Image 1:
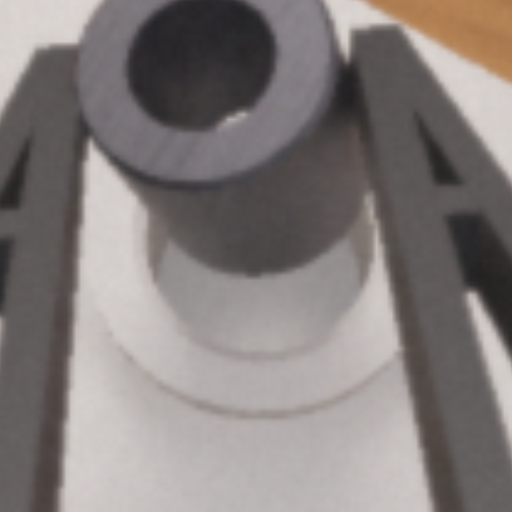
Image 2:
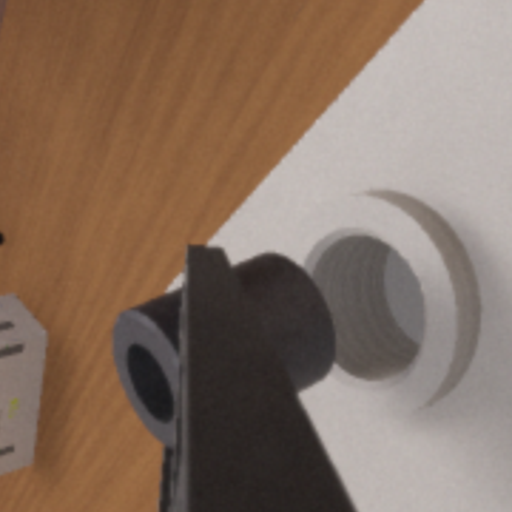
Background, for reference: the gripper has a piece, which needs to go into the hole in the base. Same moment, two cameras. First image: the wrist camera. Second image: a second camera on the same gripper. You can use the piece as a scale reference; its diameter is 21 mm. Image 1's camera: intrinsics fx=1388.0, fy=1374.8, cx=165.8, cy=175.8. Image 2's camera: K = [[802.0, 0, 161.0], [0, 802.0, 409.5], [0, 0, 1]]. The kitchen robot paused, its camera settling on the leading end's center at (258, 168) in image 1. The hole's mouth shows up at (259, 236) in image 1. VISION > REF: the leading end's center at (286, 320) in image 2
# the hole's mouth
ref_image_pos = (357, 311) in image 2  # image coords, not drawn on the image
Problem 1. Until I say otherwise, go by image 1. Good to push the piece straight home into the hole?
Not yet. Tilt the piece's tail end 10.8° right, pivoting on its leading end. Shift the piece 3 mm toward the camera. Then slide it straight in.
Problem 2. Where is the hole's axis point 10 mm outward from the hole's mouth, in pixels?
(260, 206)
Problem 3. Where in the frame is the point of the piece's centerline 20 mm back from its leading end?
(212, 82)
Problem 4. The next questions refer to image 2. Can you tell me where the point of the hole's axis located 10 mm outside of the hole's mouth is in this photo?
(311, 325)
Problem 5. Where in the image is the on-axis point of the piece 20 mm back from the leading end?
(175, 371)
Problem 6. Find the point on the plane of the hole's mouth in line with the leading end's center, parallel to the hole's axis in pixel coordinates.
(343, 303)
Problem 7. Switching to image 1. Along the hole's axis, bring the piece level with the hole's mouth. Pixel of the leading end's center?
(258, 207)
